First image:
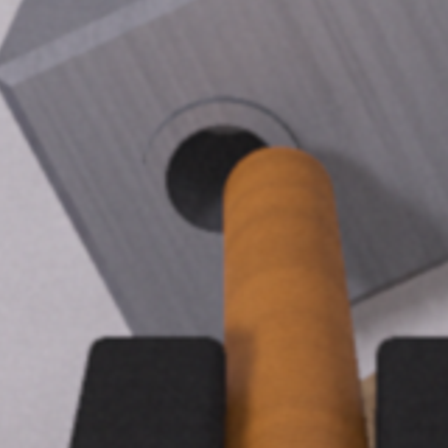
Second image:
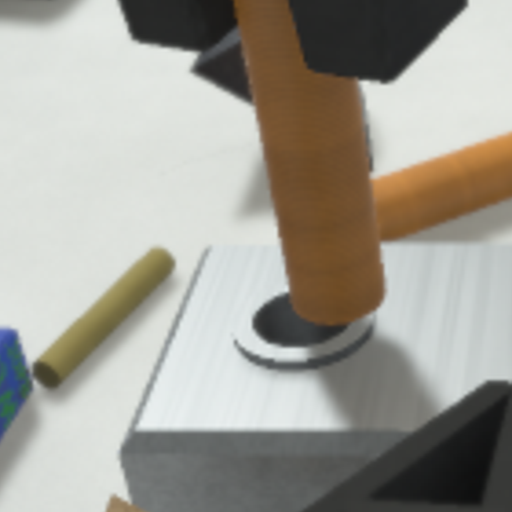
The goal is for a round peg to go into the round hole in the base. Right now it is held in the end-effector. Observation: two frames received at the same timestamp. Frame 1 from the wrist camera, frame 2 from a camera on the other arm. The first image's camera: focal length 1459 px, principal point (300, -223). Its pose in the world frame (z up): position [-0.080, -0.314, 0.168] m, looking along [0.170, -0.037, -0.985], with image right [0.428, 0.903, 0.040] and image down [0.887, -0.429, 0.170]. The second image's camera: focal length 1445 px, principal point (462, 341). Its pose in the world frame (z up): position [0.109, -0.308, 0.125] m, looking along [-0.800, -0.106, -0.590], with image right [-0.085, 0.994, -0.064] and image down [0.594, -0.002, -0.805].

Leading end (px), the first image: (279, 197)
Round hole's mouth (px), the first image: (223, 179)
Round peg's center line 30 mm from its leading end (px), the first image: (292, 390)
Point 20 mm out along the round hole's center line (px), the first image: (220, 281)
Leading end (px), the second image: (339, 295)
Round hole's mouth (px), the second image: (302, 317)
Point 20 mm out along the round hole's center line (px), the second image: (278, 162)
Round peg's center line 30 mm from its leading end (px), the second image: (298, 48)
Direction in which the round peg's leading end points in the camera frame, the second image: [0.08, 0.78, 0.62]
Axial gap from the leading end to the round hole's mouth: 5 mm
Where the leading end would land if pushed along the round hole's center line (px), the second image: (343, 328)
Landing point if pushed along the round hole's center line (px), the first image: (278, 176)
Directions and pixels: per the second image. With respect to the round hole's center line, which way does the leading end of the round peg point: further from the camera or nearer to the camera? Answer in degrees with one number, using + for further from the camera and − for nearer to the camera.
2.2
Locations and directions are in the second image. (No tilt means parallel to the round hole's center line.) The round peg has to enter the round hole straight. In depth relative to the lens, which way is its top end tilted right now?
Toward the lens
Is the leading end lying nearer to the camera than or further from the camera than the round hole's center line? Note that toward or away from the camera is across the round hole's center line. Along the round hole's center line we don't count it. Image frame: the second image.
Nearer
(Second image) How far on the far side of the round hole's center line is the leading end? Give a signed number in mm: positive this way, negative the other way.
-3
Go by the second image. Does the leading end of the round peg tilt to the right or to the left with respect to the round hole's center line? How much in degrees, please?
Right, 1.2 deg
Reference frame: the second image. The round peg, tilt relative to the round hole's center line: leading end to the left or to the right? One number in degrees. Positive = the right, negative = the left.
1.2
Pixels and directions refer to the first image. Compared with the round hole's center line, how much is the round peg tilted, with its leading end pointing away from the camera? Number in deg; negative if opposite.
-2.5
